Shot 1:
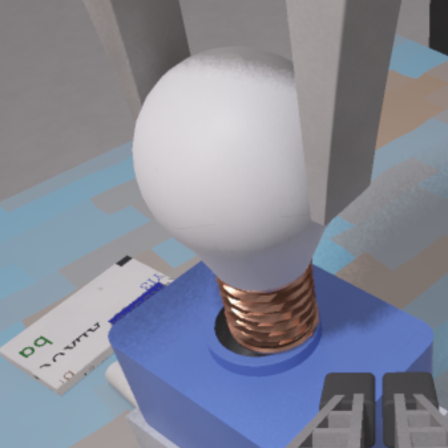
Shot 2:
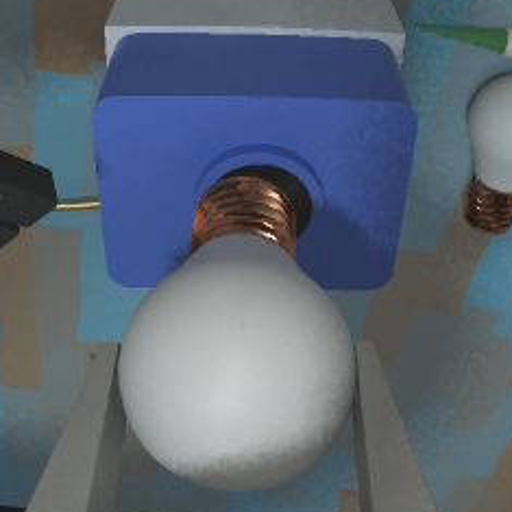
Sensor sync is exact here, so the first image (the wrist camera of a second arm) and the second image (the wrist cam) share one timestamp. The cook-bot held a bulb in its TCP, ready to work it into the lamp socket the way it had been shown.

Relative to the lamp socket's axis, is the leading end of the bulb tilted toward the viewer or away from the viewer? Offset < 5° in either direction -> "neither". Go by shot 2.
neither
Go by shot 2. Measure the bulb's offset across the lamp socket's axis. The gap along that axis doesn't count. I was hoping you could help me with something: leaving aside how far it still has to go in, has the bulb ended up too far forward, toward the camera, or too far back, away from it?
back
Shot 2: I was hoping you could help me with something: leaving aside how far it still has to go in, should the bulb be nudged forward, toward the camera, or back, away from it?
forward
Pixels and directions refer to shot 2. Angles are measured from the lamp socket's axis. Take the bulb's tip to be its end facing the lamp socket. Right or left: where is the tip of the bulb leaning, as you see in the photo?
right
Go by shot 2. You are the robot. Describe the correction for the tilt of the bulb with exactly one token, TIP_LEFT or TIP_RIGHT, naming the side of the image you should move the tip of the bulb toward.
TIP_LEFT
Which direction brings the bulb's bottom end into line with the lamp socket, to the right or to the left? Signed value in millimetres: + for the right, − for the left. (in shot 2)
3.5
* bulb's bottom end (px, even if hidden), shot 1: (274, 322)
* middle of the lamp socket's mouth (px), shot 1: (262, 321)
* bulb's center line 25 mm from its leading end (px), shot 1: (262, 258)
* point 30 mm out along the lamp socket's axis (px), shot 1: (245, 240)
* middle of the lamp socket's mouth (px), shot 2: (258, 209)
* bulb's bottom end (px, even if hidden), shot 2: (245, 215)
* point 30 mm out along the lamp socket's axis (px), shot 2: (260, 286)
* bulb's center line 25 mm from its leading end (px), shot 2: (241, 276)
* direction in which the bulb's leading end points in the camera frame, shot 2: [-0.02, -0.66, 0.75]
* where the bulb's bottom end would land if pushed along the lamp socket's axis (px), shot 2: (245, 213)
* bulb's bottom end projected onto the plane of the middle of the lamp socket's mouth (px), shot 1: (274, 323)
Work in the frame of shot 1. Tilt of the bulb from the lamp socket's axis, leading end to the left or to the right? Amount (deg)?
0.6° left
